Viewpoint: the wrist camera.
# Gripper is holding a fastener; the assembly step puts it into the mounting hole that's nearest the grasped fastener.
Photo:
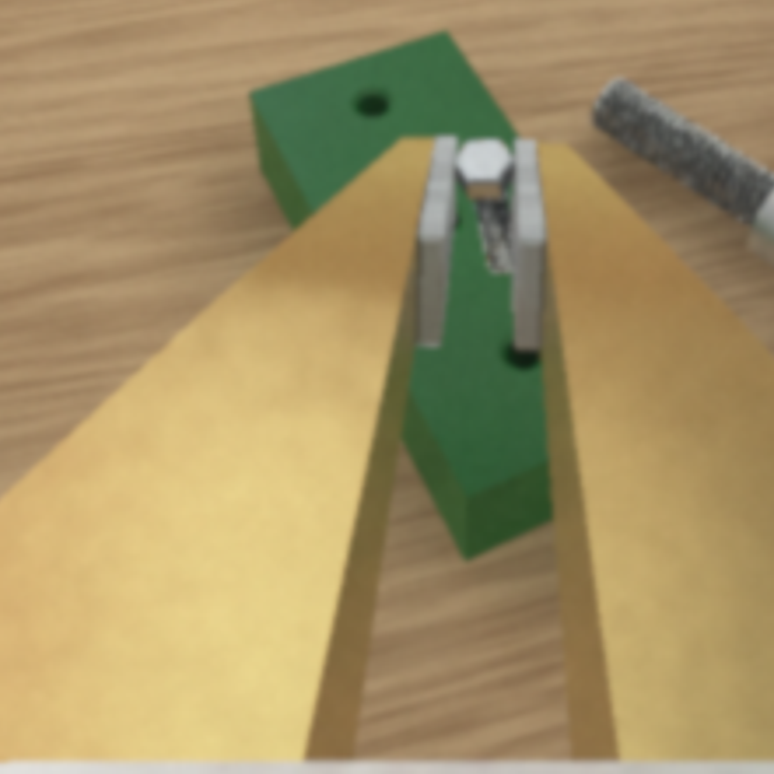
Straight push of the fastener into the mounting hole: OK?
Not yet. Tilt the fastener's back end 8.5° right and 2.6° farther from the camera, pivoting on its lower end. Move the fastener 3.3 mm right. Then guide it straight in.
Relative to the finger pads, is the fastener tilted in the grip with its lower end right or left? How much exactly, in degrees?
Right, 8.6°
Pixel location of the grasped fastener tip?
[503, 261]
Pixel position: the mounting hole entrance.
[523, 350]
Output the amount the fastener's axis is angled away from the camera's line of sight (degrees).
35.5°
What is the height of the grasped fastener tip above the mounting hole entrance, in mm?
19.2 mm
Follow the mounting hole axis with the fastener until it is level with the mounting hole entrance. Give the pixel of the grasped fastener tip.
[498, 348]
